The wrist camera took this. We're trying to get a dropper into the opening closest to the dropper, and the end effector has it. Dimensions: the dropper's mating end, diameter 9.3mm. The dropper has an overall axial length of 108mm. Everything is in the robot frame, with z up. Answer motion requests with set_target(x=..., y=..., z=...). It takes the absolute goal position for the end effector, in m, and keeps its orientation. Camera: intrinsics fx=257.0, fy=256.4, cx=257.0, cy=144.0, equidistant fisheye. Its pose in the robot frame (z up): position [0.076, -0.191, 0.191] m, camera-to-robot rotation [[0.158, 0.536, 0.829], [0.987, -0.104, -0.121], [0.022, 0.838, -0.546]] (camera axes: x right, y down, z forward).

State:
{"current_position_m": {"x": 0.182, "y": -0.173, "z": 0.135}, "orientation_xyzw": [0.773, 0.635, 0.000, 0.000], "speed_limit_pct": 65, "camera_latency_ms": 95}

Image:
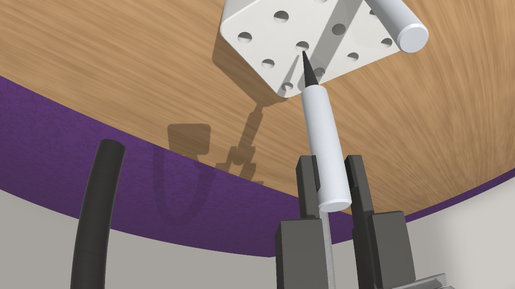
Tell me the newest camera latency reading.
95 ms
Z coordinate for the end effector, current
0.135
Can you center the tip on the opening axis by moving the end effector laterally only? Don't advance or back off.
set_target(x=0.182, y=-0.173, z=0.135)
